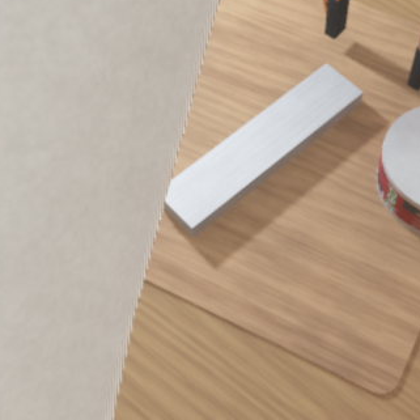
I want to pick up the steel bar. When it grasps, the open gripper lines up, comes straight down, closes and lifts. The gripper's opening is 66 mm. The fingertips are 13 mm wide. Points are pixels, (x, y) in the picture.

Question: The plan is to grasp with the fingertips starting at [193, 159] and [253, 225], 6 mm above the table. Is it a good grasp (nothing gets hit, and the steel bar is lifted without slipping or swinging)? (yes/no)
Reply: no
